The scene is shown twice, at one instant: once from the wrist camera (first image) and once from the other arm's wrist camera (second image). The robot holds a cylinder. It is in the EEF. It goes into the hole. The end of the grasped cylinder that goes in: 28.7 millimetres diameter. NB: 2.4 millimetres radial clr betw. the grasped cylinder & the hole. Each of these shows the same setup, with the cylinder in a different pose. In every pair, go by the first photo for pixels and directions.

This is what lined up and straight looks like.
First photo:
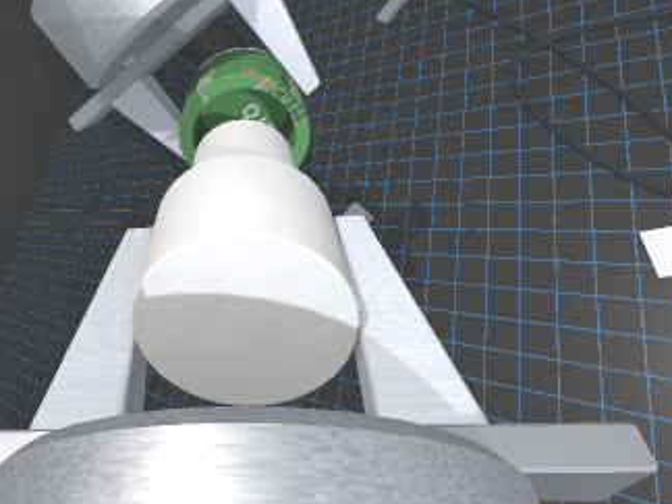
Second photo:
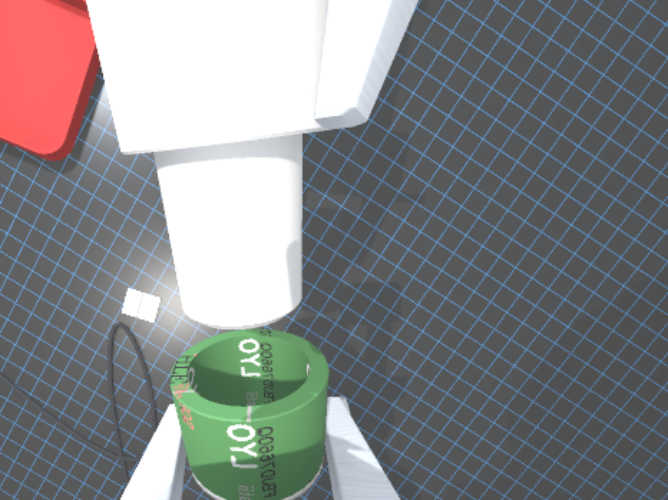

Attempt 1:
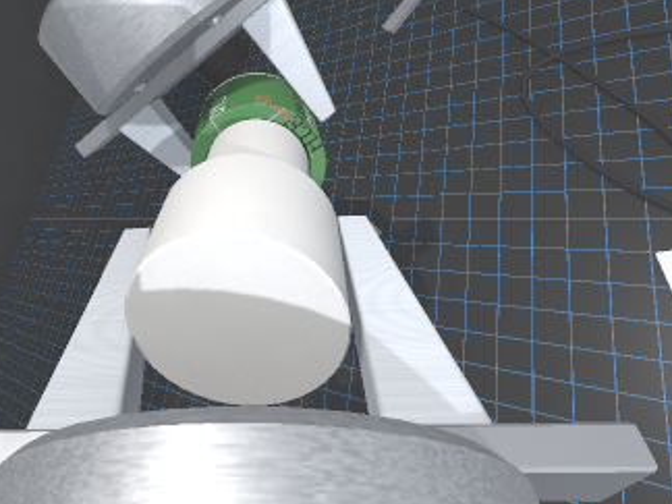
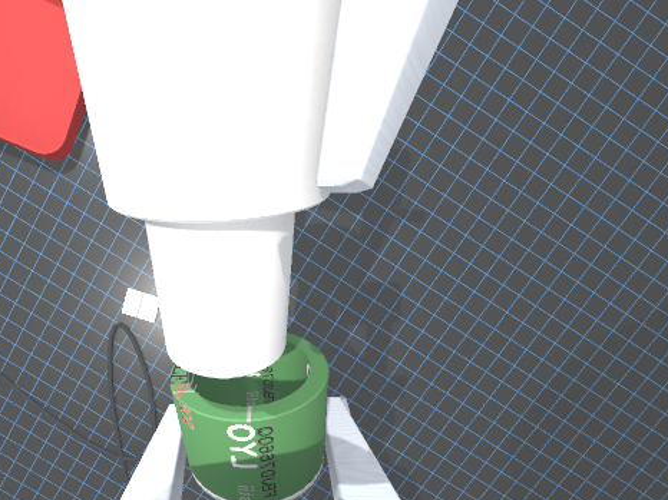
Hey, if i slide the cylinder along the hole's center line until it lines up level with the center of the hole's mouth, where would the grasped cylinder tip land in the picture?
(256, 147)
